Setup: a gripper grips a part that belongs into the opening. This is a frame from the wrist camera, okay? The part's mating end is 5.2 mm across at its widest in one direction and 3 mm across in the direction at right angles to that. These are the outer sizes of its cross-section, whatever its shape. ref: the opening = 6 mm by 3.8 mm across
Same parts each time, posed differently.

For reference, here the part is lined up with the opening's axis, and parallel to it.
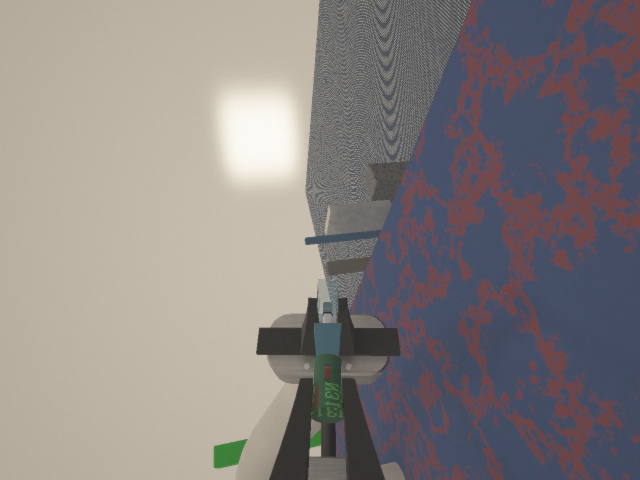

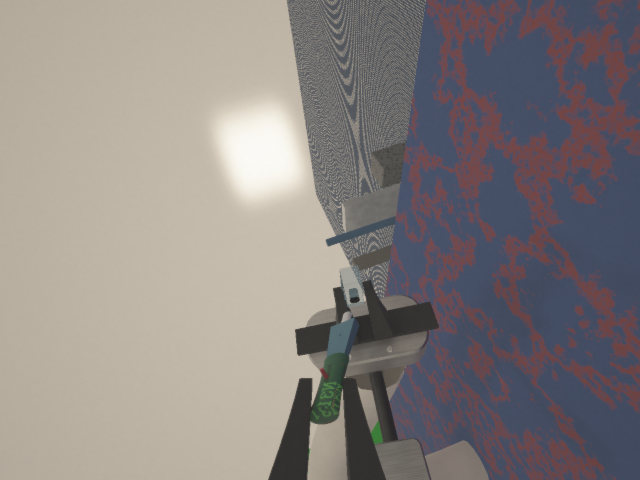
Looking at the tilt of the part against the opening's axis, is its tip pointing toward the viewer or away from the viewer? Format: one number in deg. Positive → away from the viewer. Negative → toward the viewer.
0
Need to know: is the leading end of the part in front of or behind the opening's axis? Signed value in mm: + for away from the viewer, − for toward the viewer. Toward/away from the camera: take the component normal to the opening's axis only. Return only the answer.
5.0
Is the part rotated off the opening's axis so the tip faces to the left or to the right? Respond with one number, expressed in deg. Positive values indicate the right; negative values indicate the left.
11
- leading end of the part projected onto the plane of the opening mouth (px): (347, 308)
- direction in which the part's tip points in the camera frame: [0.21, -0.31, 0.93]
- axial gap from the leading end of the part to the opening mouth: 6.8 mm
